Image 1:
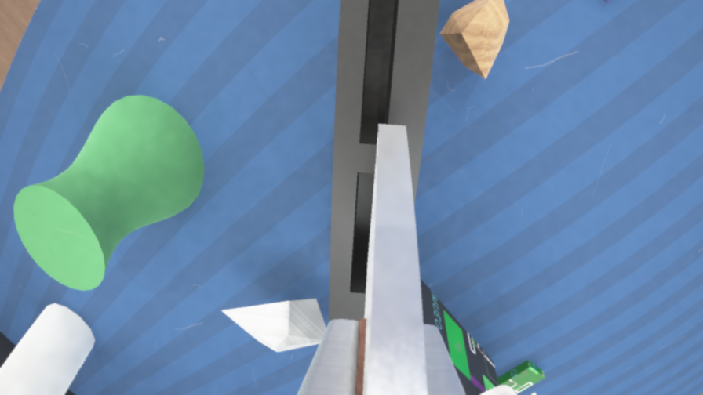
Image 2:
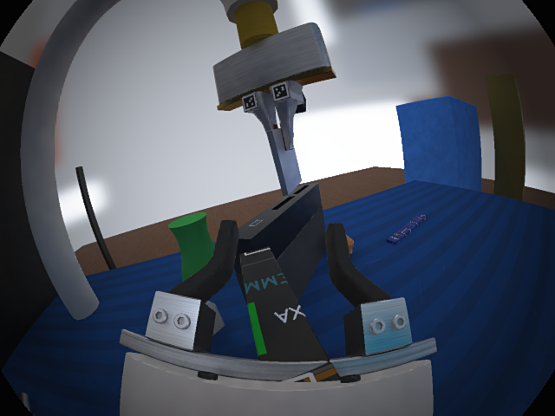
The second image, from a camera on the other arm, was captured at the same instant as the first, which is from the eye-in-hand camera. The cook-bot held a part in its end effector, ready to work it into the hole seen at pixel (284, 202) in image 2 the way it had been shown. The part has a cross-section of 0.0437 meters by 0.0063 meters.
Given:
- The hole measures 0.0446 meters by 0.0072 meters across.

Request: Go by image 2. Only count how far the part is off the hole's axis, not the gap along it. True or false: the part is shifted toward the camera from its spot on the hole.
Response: False
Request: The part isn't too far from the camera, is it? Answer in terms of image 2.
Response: Yes, it is.
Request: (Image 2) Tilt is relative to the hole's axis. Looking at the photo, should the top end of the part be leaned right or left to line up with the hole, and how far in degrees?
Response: Right, 3°
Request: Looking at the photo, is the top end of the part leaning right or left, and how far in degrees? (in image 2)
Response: Left, 3°
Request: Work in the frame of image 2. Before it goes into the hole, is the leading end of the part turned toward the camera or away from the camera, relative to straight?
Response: away
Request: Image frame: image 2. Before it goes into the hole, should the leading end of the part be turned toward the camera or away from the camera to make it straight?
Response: toward
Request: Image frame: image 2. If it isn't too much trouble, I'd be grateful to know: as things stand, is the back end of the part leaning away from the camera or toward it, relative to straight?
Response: Toward
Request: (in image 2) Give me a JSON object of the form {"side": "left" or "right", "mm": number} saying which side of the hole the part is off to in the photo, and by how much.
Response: {"side": "right", "mm": 12.2}
